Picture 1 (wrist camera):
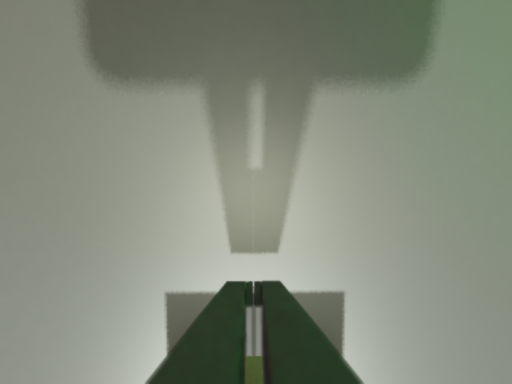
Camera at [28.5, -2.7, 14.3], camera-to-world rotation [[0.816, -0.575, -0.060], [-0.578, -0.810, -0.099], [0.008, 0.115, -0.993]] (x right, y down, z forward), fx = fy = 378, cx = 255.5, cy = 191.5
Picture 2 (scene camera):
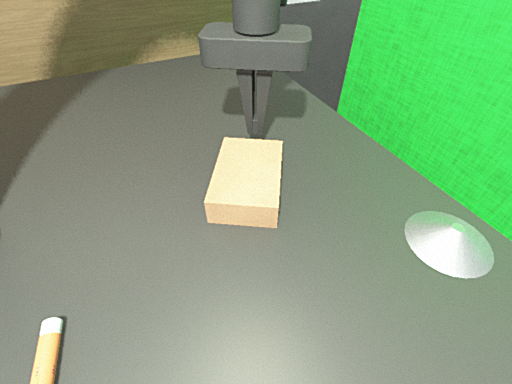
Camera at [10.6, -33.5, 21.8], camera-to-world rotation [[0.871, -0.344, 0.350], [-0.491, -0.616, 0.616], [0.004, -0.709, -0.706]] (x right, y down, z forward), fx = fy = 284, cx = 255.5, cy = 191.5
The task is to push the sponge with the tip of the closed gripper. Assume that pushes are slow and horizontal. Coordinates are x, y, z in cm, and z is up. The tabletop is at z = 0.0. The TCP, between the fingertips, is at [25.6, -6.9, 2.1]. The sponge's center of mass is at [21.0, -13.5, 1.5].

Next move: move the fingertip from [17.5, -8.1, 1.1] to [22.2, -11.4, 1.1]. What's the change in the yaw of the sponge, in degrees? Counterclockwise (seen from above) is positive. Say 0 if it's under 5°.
-26
